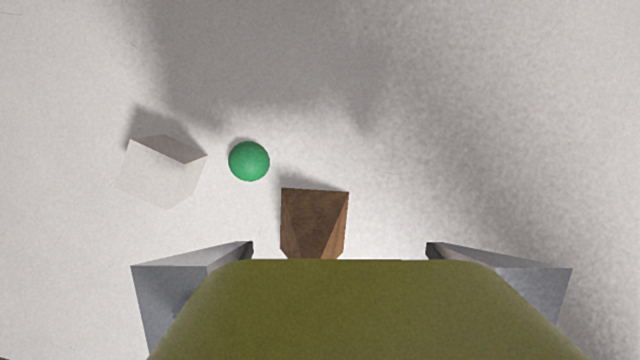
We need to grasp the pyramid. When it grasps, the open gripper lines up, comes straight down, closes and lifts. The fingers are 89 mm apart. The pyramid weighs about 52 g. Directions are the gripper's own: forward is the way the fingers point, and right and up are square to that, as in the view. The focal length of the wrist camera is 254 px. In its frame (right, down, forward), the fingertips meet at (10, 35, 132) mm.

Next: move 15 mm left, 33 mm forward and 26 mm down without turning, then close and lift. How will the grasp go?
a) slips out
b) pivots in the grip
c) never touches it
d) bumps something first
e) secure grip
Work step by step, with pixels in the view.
Open fingertips: (246, 255) and (378, 256)
Their height above the table: 48 mm
Way in: clear.
The fingers overlap it by 20 mm from their tips.
Width at the pads: 23 mm
Once gripped, the pads press on it about 20° from head-on.
Weight: about 52 g
Center of mass: (312, 232), 4 mm horizontally from the middle of where it's gripped
The pads can hold that.
Answer: e
